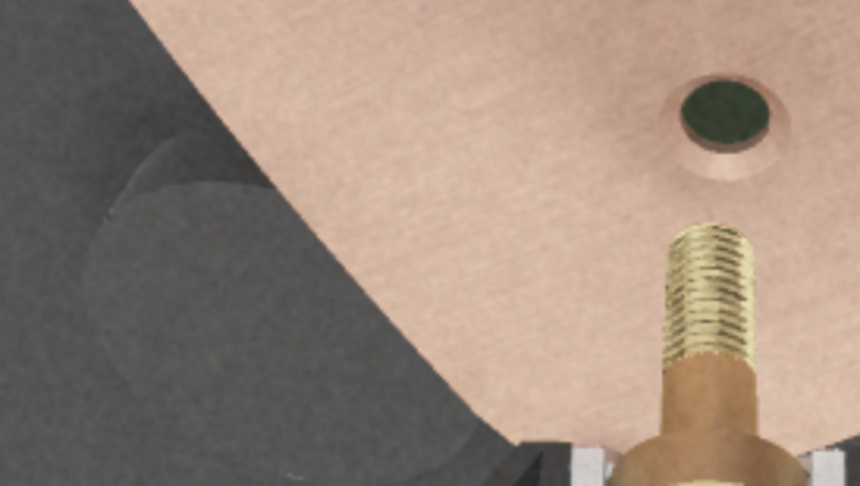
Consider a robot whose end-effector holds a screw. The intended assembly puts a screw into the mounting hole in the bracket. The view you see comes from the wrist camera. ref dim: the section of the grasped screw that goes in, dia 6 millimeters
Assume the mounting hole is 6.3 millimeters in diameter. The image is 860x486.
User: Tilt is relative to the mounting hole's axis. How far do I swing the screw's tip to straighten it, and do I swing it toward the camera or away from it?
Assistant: 3°, away from the camera

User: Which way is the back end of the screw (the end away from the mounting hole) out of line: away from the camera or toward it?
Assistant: Away from the camera

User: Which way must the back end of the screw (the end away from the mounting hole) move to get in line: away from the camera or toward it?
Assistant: Toward it

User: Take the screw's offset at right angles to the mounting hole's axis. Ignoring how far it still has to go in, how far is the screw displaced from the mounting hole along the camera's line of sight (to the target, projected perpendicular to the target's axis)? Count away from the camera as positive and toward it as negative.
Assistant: +7 mm

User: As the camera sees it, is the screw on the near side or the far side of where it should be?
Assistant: the far side

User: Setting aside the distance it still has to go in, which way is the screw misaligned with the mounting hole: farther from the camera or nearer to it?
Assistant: Farther

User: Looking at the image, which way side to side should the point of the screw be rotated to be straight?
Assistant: Right
